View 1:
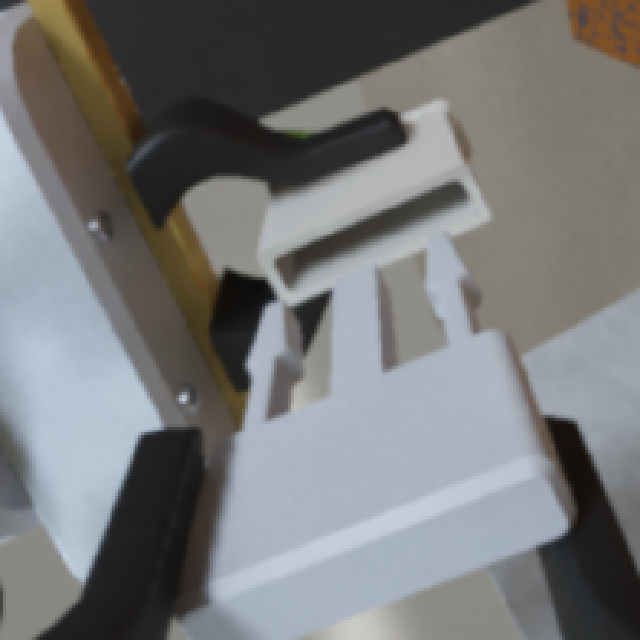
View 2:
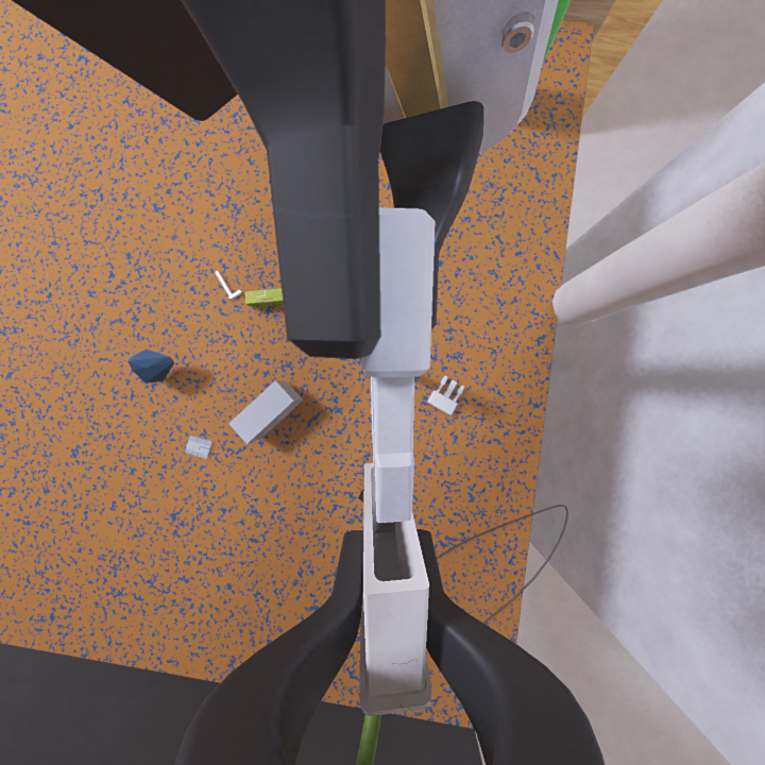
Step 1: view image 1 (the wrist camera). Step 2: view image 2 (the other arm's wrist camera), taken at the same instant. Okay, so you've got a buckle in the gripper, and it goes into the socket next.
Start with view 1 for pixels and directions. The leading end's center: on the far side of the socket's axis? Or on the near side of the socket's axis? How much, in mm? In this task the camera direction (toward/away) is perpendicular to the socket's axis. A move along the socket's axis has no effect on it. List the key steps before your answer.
View 1: leading end at (362, 283), socket at (373, 237)
View 2: leading end at (387, 468), socket at (387, 507)
Let g be the gap along the axis, d the offset away from view 1's camera, and s the offset to the right in view 1
s ≈ -2.0 mm
In view 1 it looks 6.3 mm out along the axis: 0.5 g + 0.87 d + 0.02 s = 6.3
In view 2 it looks 7.3 mm out along the axis: 0.75 g - 0.2 d + 0.63 s = 7.3
Solving: g = 11.6 mm, d = 0.6 mm
=> far side, 0.6 mm
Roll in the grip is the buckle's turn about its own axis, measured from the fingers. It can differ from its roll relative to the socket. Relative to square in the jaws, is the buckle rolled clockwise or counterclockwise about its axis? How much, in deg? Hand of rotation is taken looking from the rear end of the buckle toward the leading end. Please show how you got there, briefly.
Across its leading end, its midline runs from (273, 321) to (453, 244)
Square in the fingers, that would run from (262, 286) to (461, 281)
So it's rolled about 24° counterclockwise
=> counterclockwise, 24 degrees
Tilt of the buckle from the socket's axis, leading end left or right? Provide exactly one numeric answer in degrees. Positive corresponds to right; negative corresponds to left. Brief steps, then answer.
Leading end at (362, 283)
30 mm back along its center line: (368, 457)
If it were straight, that would be at (368, 458)
The difference has a component of 0.2 px right
At about 9.93 px/mm, that's 0.2 / 9.93 = 0.0 mm
Its rear end leans asin(0.0 / 30) = 0° that way
=> 0
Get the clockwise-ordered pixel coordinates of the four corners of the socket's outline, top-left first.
(270, 259), (460, 176), (477, 214), (289, 295)
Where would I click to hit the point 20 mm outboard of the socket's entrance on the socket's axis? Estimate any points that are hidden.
(378, 316)
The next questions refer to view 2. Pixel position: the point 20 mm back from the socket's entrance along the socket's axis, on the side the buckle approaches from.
(387, 427)
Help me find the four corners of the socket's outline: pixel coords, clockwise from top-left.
(370, 467), (395, 465), (416, 578), (374, 582)
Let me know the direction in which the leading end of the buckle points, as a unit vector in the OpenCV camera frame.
[0.01, 0.97, 0.26]
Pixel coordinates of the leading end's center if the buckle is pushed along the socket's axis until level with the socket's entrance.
(387, 514)
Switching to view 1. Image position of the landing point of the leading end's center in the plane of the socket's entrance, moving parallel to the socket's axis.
(360, 241)
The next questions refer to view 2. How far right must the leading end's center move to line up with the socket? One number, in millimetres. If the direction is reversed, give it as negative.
0.0
